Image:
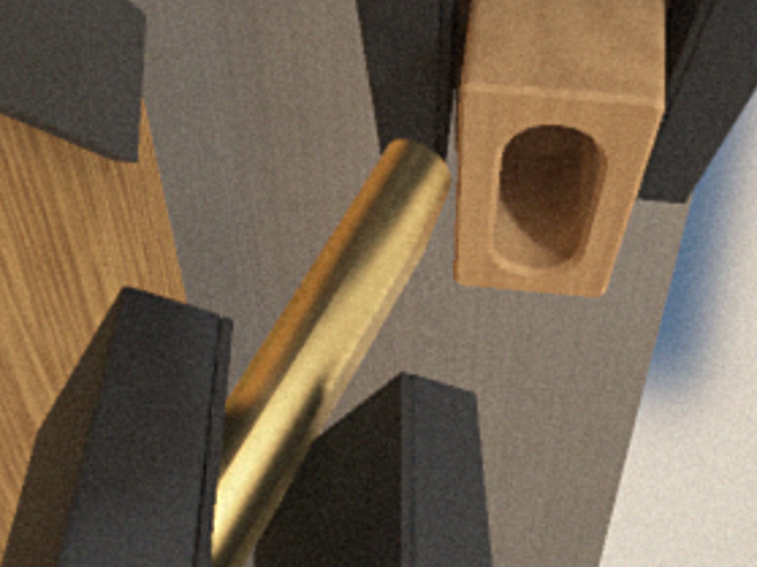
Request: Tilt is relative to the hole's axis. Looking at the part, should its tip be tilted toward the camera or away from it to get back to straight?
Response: away
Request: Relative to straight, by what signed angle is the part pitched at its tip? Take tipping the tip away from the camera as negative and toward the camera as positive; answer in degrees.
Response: +2°
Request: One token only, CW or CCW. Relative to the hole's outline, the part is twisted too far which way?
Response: CW
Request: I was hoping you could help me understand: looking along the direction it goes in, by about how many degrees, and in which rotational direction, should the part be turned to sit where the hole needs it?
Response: 14° counterclockwise
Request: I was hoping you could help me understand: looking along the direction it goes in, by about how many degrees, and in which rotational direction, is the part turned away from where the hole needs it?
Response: 14° clockwise
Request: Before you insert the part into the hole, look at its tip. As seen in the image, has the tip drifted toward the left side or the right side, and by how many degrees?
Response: The right side, 19 degrees
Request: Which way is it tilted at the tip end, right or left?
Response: right
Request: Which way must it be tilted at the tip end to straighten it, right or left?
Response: left
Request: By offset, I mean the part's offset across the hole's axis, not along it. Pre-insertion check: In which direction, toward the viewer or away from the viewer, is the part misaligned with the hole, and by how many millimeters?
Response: Toward the viewer, 1.9 mm
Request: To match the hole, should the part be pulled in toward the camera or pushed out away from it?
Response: Pushed out
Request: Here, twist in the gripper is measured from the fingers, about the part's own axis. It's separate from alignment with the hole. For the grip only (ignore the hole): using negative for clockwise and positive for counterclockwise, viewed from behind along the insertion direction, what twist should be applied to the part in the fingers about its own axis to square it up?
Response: -23°
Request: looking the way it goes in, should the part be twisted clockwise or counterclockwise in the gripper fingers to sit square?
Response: clockwise
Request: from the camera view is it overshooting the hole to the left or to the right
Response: to the left
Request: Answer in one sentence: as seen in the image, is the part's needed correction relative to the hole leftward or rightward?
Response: Its needed correction is rightward.
